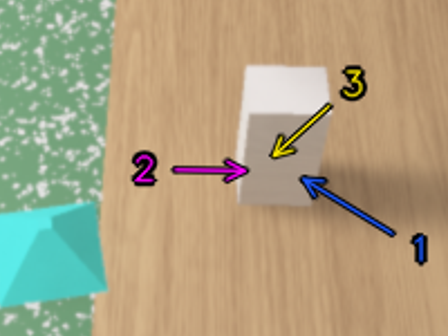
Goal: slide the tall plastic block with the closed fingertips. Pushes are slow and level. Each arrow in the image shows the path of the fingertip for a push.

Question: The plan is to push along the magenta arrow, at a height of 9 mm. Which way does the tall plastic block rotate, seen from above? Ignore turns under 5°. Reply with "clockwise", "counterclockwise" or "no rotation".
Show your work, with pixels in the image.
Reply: The push goes from (175, 169) to (244, 170).
In the image, it goes mostly right.
The center of mass is at (280, 138). Projected to the push's height, it's at (274, 170).
The push's line passes through the center of mass.
Pushing right, through the center of mass, slides it with almost no turn.
Answer: no rotation
